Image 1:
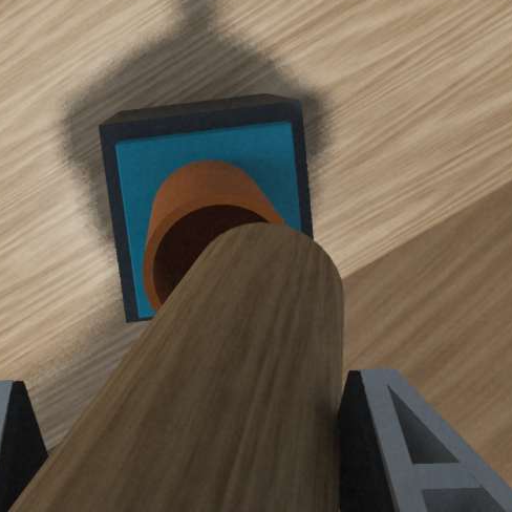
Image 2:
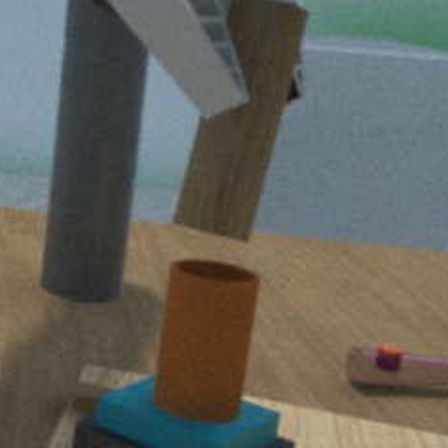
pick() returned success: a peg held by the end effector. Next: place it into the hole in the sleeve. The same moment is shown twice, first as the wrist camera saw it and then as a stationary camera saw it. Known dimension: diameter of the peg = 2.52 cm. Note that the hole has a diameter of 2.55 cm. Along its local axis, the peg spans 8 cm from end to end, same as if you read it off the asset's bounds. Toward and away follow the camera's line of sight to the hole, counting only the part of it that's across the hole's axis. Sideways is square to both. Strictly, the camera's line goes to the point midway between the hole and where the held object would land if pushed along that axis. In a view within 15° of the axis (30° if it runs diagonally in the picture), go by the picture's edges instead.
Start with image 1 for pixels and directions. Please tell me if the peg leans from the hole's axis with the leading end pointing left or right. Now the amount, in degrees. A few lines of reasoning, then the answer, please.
Leading end at x=265, y=297
50 mm back along its center line: x=200, y=479
If it were straight, that would be at x=336, y=475
The difference has a component of 131.4 px left
At about 10.86 px/mm, that's 131.4 / 10.86 = 12.1 mm
Its back end leans asin(12.1 / 50) = 14° that way, so its leading end points right
Final answer: right, 14°
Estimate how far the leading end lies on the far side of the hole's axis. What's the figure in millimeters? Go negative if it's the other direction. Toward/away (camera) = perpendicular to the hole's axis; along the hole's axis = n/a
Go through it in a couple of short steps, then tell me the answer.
Image 1: leading end at x=265, y=297, hole at x=222, y=272
Image 2: leading end at x=209, y=233, hole at x=214, y=271
Let g be the gap along the axis, d the offset away from image 1's camera, and s the offset to the right in image 1
s ≈ 5.8 mm
In image 1 it looks 5.5 mm out along the axis: 0.29 g + 0.95 d - 0.08 s = 5.5
In image 2 it looks 12.4 mm out along the axis: 0.97 g + 0.06 d - 0.24 s = 12.4
Solving: g = 14.1 mm, d = 2.0 mm
Final answer: 2.0
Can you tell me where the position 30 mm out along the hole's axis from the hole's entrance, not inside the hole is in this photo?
x=236, y=333
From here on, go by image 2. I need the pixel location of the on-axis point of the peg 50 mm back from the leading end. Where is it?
x=247, y=90
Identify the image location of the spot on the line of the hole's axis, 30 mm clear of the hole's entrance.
x=227, y=186
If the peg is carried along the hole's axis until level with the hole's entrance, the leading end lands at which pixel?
x=204, y=273
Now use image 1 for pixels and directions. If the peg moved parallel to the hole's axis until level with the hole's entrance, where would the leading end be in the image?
x=255, y=272
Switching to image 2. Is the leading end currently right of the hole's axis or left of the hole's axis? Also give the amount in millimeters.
left, 3.3 mm
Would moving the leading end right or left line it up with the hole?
right
